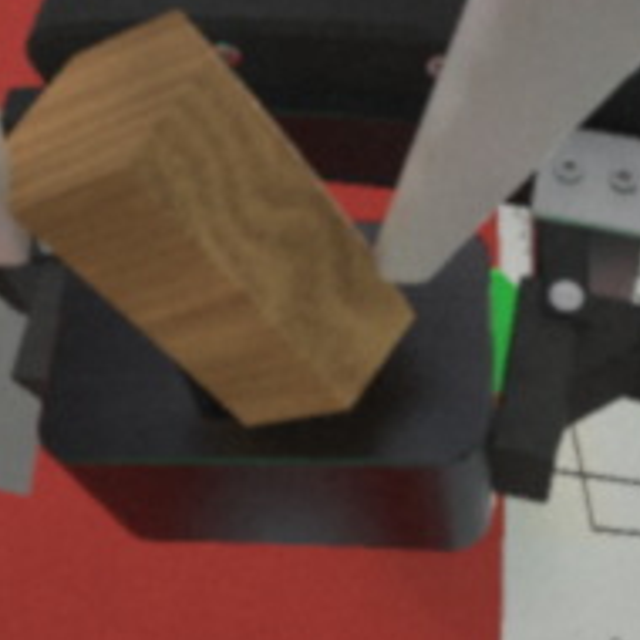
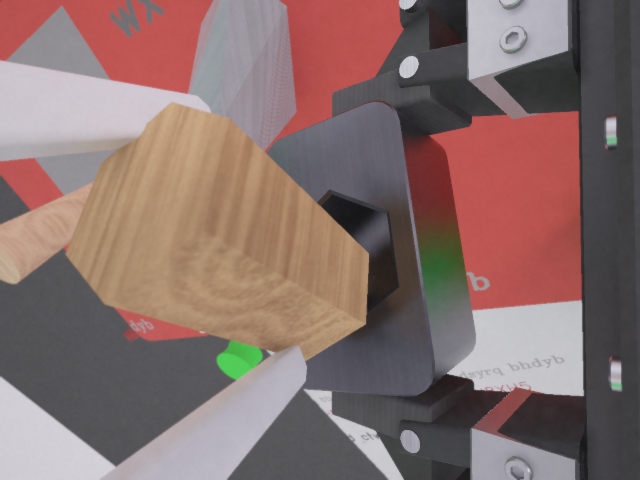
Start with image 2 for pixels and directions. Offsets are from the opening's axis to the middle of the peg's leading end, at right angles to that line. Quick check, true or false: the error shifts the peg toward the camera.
False

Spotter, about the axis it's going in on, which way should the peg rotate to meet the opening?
Counterclockwise

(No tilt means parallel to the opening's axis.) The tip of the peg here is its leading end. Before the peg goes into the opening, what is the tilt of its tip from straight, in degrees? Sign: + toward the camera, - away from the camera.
-6°

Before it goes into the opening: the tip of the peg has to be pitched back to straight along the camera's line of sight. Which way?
Toward the lens

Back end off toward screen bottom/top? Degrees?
Toward screen top, 20°

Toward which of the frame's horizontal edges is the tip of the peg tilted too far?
Toward the bottom edge

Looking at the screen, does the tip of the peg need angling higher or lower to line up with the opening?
Higher

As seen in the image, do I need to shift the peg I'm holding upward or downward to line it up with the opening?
upward
